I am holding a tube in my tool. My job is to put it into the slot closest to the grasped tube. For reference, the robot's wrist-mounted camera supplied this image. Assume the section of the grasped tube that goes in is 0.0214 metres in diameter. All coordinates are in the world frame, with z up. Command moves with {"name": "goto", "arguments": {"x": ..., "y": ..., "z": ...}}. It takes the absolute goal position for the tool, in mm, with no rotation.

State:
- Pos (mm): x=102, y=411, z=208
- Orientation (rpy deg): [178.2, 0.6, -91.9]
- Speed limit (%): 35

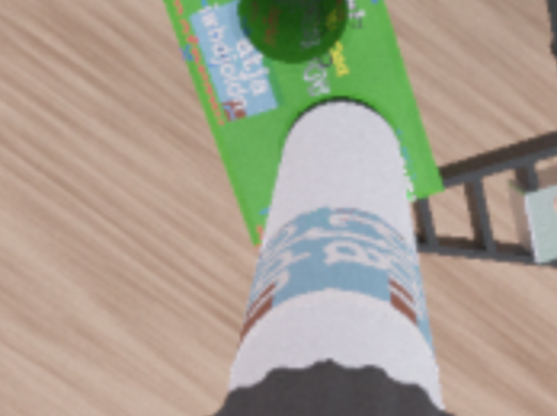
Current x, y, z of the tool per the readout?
x=102, y=411, z=208
